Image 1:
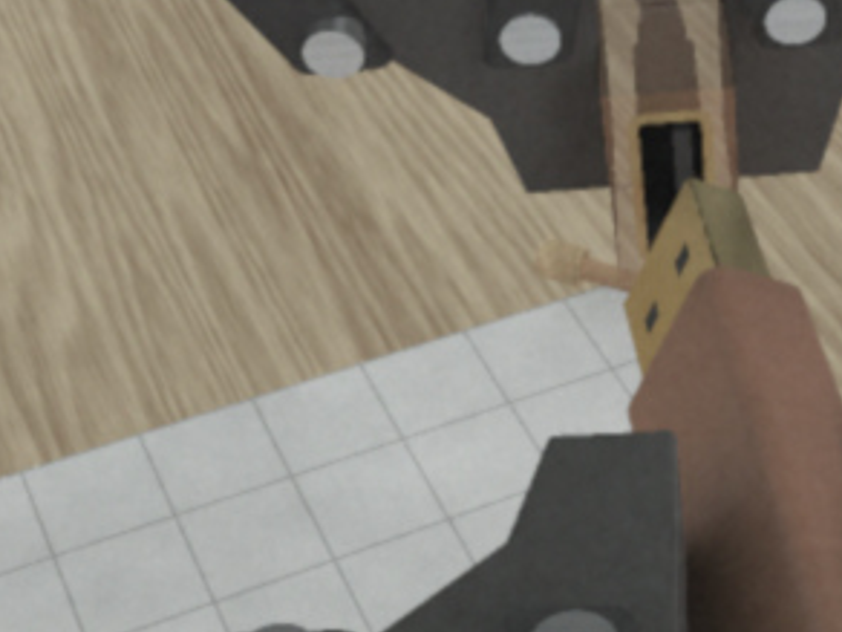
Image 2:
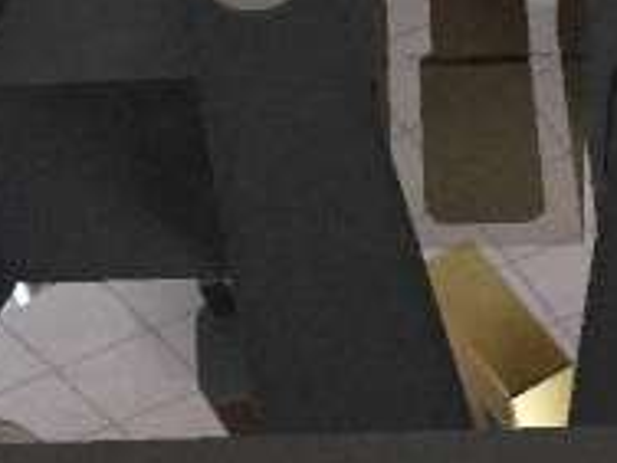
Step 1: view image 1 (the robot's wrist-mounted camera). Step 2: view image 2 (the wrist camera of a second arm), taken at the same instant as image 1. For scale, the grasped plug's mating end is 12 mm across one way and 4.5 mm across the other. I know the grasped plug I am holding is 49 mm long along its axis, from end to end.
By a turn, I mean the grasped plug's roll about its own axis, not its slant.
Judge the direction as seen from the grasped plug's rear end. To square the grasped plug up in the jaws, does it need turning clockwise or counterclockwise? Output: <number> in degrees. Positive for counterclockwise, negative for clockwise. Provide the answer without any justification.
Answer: +28
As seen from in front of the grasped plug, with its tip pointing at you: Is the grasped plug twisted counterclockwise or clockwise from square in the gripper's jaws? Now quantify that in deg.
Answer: Counterclockwise, 28°
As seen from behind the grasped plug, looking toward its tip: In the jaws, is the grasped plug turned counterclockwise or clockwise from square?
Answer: Clockwise
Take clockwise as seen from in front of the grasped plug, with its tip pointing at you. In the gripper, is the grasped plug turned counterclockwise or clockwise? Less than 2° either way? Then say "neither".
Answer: Counterclockwise
